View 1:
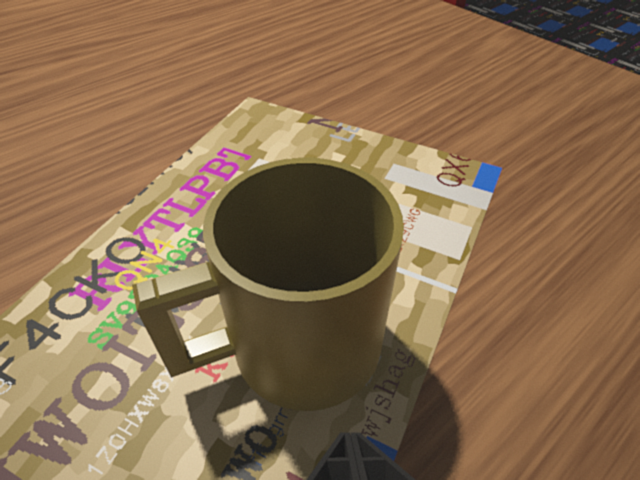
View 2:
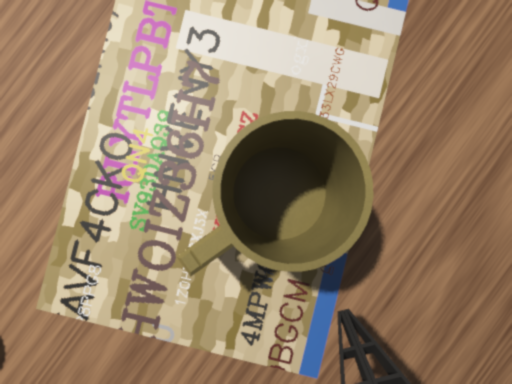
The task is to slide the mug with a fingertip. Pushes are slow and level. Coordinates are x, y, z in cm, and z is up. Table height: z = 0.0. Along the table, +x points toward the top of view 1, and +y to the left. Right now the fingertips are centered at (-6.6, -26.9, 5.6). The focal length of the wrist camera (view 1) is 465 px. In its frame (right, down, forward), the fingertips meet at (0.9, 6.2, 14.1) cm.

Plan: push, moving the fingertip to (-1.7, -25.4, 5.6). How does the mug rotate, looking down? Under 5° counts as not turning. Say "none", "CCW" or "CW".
none

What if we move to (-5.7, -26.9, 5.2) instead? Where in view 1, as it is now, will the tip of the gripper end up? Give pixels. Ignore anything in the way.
(348, 419)

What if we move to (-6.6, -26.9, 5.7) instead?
(350, 443)

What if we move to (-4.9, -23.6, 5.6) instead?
(244, 392)

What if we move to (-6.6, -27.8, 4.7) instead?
(375, 454)
